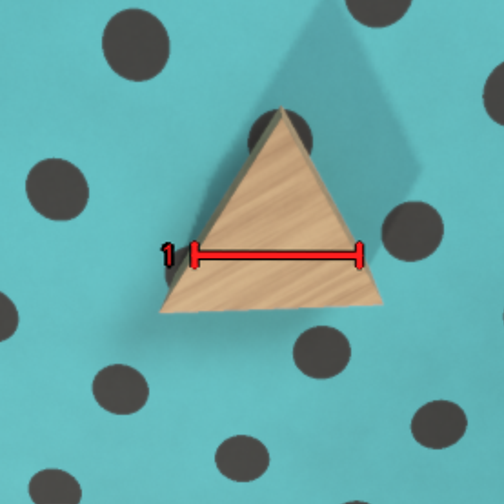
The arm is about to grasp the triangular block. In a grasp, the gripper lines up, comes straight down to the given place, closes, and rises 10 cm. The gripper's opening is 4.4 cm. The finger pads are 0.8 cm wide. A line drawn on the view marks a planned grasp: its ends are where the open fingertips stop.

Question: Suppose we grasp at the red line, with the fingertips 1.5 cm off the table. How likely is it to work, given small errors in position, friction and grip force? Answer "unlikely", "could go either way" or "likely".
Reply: unlikely
